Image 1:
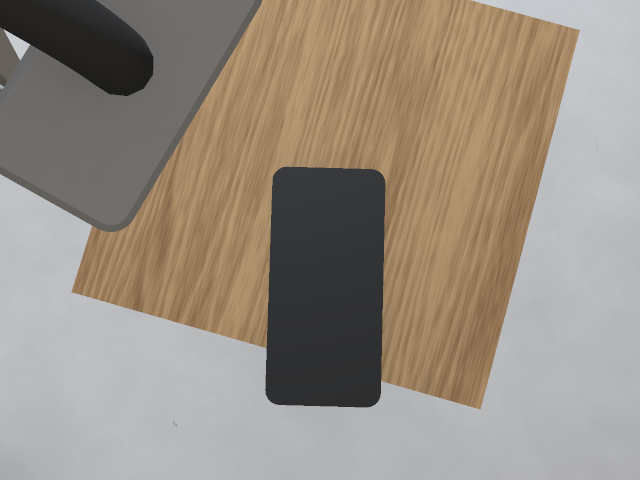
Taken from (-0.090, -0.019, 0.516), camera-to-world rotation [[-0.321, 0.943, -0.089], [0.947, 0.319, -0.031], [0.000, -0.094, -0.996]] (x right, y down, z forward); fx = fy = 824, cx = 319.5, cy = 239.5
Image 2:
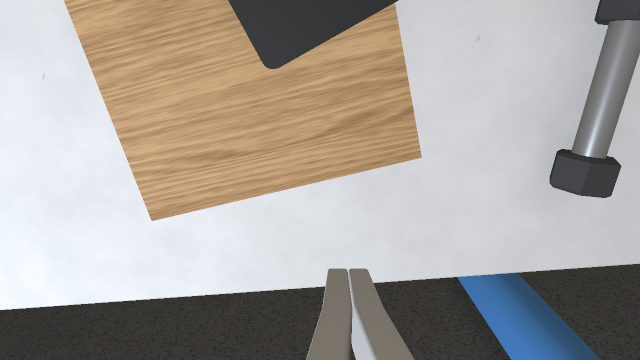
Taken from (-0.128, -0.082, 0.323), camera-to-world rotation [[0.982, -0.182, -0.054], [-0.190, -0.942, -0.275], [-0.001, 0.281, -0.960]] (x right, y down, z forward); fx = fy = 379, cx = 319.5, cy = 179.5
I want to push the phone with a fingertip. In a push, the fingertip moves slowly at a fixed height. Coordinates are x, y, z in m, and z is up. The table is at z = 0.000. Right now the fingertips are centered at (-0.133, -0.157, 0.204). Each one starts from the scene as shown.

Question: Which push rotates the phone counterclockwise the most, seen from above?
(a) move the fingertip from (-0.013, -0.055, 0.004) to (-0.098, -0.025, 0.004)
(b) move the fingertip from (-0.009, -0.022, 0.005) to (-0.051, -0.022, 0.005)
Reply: (a)

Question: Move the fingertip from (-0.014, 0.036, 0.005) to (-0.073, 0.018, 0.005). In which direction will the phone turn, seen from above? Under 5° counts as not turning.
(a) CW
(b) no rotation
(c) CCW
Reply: c

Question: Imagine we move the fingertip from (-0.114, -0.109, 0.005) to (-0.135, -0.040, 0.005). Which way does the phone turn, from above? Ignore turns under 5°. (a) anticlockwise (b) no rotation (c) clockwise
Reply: c

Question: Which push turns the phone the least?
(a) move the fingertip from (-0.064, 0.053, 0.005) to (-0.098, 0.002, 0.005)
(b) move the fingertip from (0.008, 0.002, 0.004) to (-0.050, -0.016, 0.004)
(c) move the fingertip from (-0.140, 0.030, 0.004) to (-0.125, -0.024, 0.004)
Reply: (b)

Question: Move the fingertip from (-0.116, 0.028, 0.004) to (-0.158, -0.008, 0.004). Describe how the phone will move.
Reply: It slides, and turns counterclockwise by about 10° (seen from above).
